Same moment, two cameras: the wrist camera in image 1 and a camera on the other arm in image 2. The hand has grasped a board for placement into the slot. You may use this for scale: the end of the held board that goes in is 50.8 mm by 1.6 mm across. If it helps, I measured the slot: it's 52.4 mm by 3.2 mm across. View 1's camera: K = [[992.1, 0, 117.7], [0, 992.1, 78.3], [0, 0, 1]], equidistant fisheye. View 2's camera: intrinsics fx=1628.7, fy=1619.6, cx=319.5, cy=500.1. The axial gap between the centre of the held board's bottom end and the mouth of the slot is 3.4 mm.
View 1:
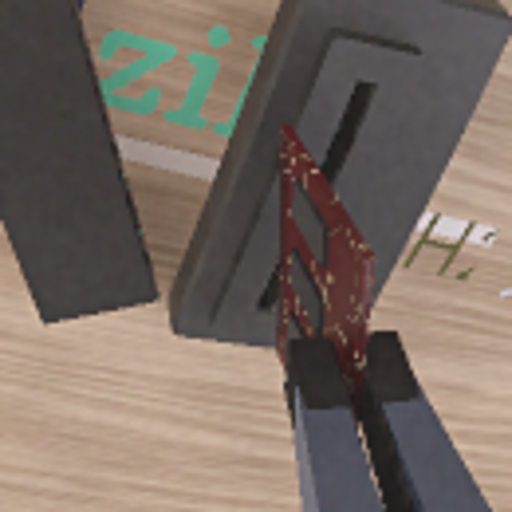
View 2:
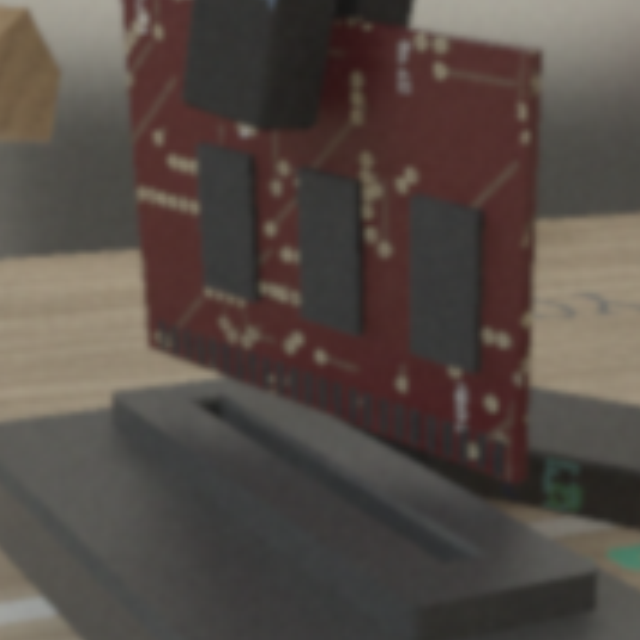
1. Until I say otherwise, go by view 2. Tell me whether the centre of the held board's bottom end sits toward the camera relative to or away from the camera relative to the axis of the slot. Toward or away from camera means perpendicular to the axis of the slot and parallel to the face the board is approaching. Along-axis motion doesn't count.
Away
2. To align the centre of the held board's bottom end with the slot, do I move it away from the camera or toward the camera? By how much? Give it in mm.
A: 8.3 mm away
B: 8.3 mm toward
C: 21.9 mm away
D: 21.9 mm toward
B
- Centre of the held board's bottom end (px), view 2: (319, 408)
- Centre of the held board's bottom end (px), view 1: (282, 246)
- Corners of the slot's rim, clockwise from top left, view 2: (194, 400), (221, 396), (480, 553), (447, 560)
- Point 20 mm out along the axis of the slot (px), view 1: (338, 280)
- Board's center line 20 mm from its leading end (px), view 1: (318, 315)
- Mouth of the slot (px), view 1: (312, 206)
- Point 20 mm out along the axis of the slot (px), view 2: (319, 261)
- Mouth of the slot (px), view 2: (318, 466)
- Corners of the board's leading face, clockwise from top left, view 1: (280, 127), (289, 126), (283, 347), (275, 348)
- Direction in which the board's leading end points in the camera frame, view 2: [0.02, 0.89, 0.45]
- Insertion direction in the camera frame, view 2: [-0.01, 0.94, 0.34]
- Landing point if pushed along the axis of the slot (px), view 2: (319, 440)
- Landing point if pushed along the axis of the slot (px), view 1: (279, 234)
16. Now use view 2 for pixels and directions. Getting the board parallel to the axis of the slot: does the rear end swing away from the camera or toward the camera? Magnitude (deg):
7 degrees away
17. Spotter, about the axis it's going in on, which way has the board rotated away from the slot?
Counterclockwise
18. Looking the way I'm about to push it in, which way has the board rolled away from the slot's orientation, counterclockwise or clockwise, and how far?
Counterclockwise, 18°.
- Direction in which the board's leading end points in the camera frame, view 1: [-0.16, -0.43, 0.89]
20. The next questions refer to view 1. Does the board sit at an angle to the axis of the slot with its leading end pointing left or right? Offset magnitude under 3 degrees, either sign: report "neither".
Left
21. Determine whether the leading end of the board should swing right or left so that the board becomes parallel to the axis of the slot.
Right
